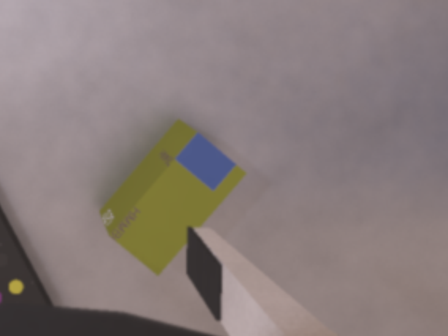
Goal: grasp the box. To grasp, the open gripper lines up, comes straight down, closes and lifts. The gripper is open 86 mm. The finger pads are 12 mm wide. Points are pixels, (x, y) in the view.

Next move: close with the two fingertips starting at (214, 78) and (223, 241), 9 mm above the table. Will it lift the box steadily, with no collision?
No
